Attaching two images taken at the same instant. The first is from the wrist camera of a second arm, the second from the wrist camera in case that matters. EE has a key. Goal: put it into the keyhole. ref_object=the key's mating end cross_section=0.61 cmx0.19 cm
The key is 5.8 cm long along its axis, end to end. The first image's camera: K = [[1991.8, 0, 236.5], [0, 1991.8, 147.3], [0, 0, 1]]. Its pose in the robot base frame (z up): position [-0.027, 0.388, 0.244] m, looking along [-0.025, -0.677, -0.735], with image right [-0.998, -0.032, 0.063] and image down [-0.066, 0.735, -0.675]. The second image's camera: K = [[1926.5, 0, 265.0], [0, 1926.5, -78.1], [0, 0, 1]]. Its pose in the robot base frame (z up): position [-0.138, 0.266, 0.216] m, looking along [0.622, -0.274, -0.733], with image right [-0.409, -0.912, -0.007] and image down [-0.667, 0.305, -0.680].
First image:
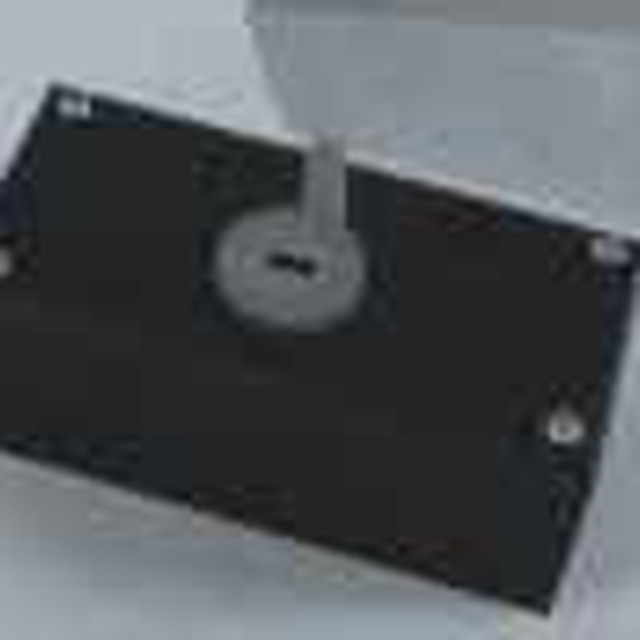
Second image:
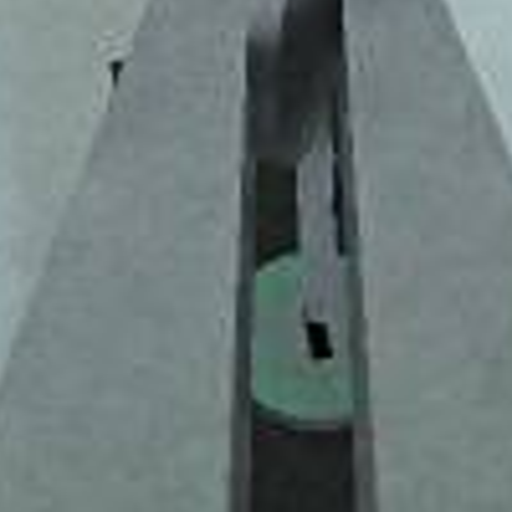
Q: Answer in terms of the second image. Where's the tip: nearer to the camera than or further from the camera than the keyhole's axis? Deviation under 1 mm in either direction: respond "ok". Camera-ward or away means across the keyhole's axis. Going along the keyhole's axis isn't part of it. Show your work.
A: The second image: tip at (323, 315), keyhole at (317, 332)
The first image: tip at (323, 226), keyhole at (291, 264)
Let g be the gap along the axis, d the offset away from the second image's camera, and s the offset to the right in the second image
s ≈ 0.6 mm
In the second image it looks 1.7 mm out along the axis: 0.51 g + 0.86 d = 1.7
In the first image it looks 3.6 mm across the axis (right is positive): -0.93 d + 0.37 s = 3.6
Solving: g = 9.5 mm, d = -3.6 mm
Answer: Nearer
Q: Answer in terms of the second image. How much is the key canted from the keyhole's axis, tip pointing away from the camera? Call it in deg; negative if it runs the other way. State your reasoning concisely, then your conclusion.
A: If it were straight, the key would be seen about 31° from end-on
It's seen about 36° from end-on
Its rear end leans 36 - 31 = 5° further from the camera, so its tip points nearer to the camera
Answer: -5
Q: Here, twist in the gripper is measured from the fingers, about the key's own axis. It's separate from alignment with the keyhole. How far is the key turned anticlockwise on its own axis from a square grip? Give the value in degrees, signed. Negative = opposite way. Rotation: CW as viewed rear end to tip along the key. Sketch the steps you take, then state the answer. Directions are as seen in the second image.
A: Across its tip, its midline runs from (314, 313) to (332, 317)
Square in the fingers, that would run from (314, 315) to (332, 315)
So it's rolled about 18° clockwise
Answer: -18
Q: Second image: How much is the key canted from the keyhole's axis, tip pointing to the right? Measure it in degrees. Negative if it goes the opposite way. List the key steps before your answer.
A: Tip at (323, 315)
30 mm back along its center line: (314, 115)
If it were straight, that would be at (328, 137)
The difference has a component of 14.9 px to the left
At about 11.15 px/mm, that's 14.9 / 11.15 = 1.3 mm
Its rear end leans asin(1.3 / 30) = 2° that way, so its tip points to the right
Answer: 2
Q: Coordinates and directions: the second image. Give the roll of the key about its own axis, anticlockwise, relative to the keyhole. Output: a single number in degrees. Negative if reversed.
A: -26
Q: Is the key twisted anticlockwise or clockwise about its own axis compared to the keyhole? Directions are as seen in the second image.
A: Clockwise
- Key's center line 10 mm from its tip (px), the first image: (323, 175)
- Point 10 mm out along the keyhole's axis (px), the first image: (297, 215)
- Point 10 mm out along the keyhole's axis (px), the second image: (318, 281)
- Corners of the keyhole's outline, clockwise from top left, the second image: (301, 307), (322, 304), (333, 358), (311, 361)
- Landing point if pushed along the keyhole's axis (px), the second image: (322, 363)
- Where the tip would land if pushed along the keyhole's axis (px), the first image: (317, 272)
